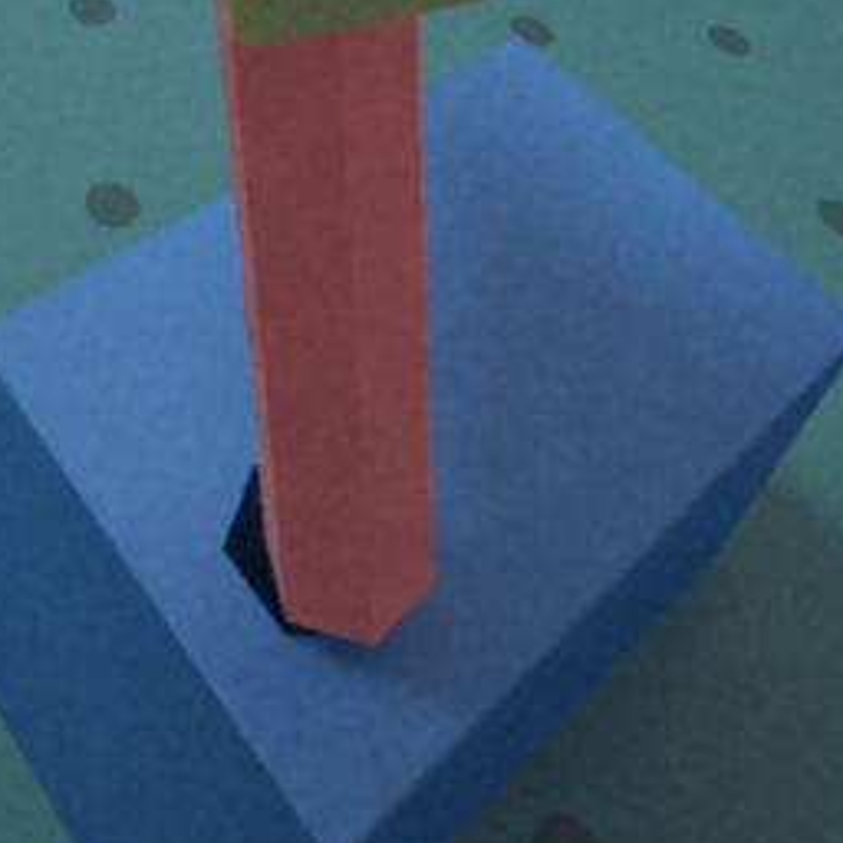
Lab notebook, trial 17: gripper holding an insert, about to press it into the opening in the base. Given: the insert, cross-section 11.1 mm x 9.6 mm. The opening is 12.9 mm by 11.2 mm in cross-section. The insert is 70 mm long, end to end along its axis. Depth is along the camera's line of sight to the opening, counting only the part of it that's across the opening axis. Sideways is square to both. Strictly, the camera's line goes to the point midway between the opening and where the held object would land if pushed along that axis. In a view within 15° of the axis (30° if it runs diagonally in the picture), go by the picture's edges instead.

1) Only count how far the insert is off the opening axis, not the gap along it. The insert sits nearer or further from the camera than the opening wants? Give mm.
Nearer, 1 mm.
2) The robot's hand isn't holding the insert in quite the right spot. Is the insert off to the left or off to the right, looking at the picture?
It's off to the right.
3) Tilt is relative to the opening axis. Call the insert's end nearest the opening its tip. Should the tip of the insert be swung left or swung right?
It should be swung left.
